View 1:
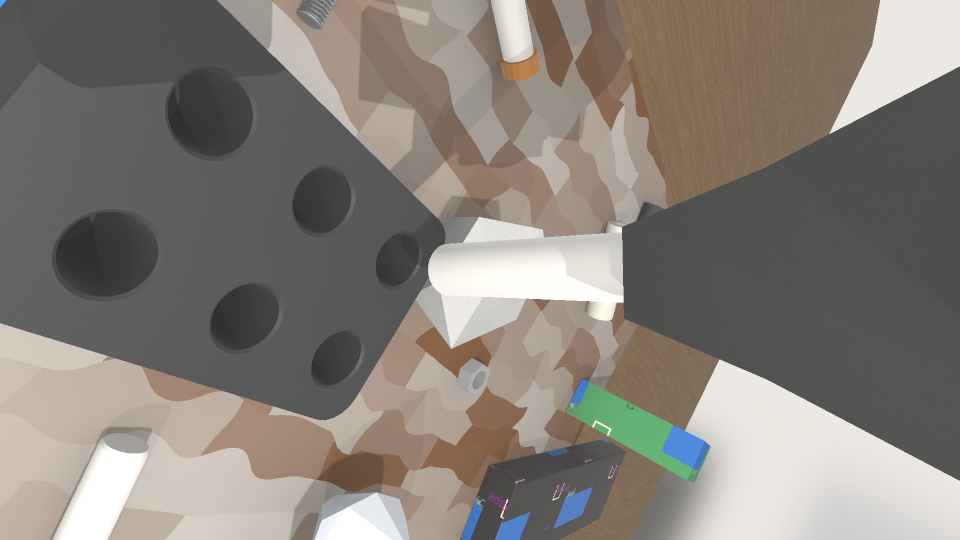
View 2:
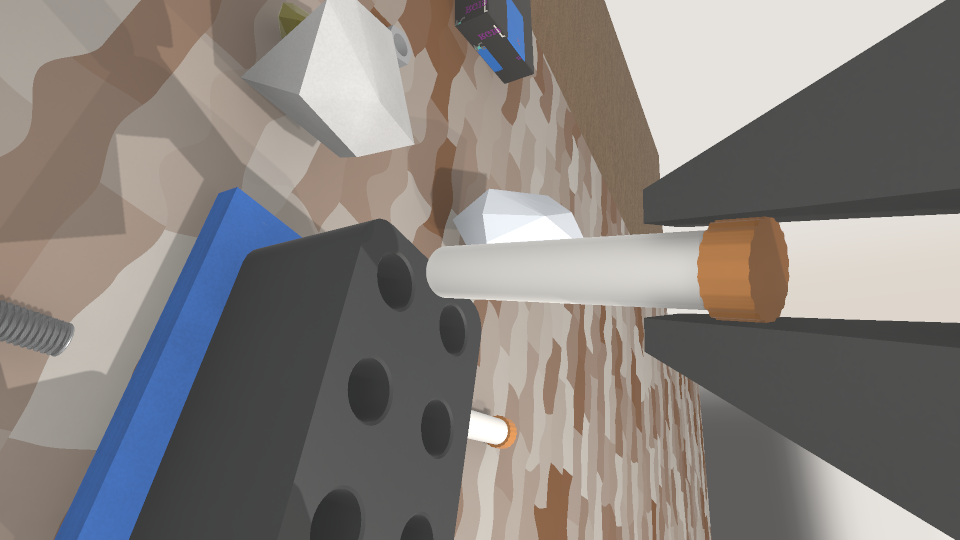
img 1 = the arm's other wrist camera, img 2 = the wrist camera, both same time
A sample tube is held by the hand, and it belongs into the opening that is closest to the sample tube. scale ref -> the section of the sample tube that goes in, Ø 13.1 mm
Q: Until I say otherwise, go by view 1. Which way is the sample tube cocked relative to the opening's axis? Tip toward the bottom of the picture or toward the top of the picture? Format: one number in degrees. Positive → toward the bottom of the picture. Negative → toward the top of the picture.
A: 15
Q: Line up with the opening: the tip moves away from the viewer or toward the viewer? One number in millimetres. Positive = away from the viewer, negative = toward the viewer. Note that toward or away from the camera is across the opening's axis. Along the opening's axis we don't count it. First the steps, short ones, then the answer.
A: View 1: tip at [446, 269], opening at [399, 260]
View 2: tip at [444, 272], opening at [397, 280]
Let g be the gap along the axis, d the offset away from view 1's camera, and s the offset downward in view 1
s ≈ -2.9 mm
In view 1 it looks 11.6 mm out along the axis: 0.72 g + 0.69 d + 0.01 s = 11.6
In view 2 it looks -0.1 mm across the axis (down is positive): -0.9 d + 0.44 s = -0.1
Solving: g = 17.4 mm, d = -1.3 mm
Answer: 1.3
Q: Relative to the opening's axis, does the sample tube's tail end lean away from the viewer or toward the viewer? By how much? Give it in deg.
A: Toward, 15°
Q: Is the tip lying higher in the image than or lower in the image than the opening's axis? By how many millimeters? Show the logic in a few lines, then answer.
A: Tip at [446, 269], opening at [399, 260]
Gap along the axis ≈ 17.3 mm
Pushed straight in, it lands at [401, 249]
Its miss has a component of 10.5 px toward the top of the picture
Scale that way ≈ 3.64 px/mm
Offset = 10.5 / 3.64 = 2.9 mm
Answer: Higher, 2.9 mm
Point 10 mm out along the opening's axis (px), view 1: [424, 272]
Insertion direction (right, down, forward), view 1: [-0.75, -0.32, 0.58]
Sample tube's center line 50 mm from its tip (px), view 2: [612, 270]
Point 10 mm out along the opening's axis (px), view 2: [427, 275]
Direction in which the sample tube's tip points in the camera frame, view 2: [-0.68, 0.01, 0.73]
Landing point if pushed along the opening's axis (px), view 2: [390, 281]
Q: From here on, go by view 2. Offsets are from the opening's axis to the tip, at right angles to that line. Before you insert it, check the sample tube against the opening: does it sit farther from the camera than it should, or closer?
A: Closer
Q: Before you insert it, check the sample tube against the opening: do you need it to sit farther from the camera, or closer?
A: Farther
